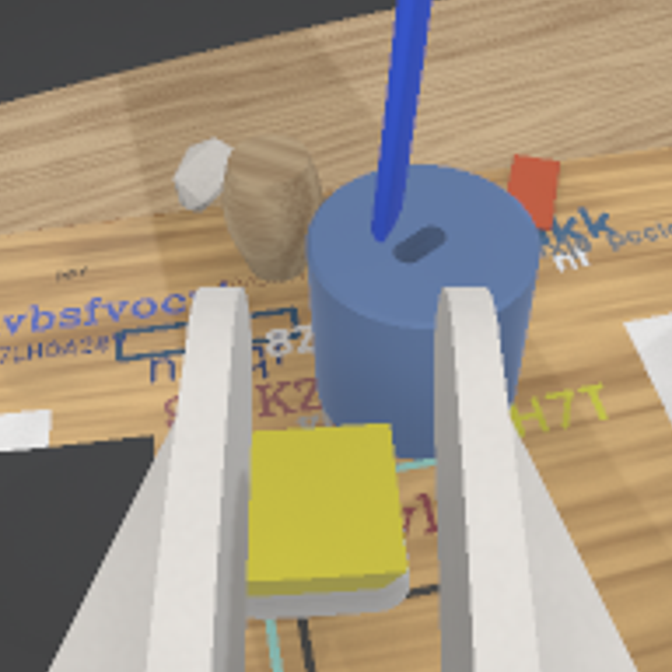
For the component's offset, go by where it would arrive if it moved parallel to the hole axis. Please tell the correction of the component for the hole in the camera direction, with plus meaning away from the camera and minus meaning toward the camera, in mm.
+8.5 mm
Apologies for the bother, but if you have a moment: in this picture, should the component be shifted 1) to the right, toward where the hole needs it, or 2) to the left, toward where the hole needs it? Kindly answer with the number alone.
1
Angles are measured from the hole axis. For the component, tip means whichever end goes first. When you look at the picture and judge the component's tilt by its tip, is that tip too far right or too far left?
The tip is too far left.
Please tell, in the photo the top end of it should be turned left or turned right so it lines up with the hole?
left
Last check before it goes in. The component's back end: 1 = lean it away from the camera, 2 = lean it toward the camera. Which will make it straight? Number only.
1
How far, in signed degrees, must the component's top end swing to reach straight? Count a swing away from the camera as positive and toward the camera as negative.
+3.6°
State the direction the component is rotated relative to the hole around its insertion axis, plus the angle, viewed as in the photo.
counterclockwise, 23.2°
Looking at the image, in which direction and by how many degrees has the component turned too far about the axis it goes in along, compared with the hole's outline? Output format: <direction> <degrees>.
counterclockwise 23.2
